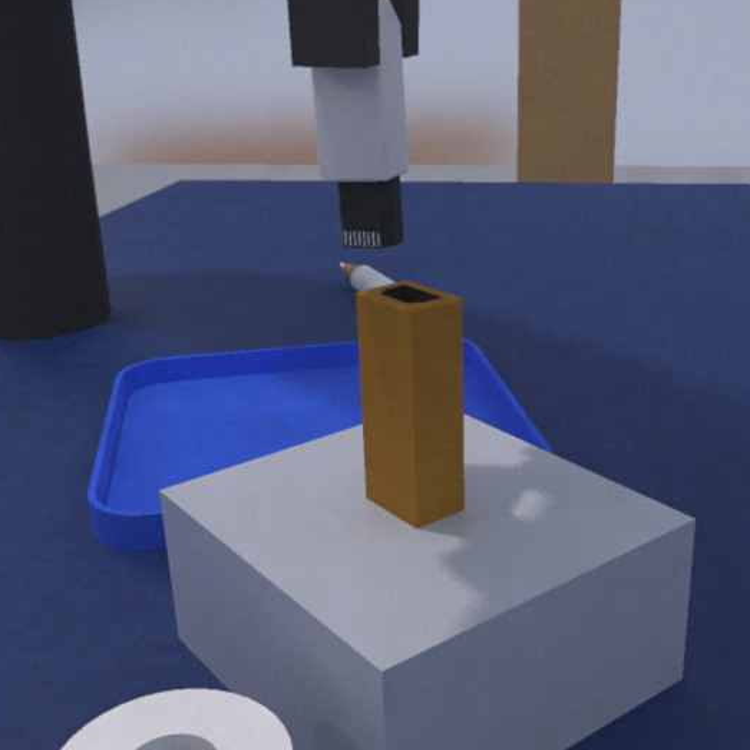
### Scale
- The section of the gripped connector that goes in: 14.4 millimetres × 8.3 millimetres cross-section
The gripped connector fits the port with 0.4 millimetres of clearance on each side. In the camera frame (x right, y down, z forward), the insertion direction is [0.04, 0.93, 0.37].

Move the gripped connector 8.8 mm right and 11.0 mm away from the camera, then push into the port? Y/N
No. That move goes the wrong way. Tilt the gripped connector's top 2° toward the camera, pivoting on its leading end. Turn it 29° clockwise, as seen from its top. Shift the gripped connector 8.8 mm right and 11.0 mm toward the camera. Then push it straight in.
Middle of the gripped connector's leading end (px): (369, 244)
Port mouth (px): (408, 294)
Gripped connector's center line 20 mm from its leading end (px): (363, 161)
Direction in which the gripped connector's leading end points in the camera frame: [0.07, 0.94, 0.34]
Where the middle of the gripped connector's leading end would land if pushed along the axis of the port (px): (371, 283)
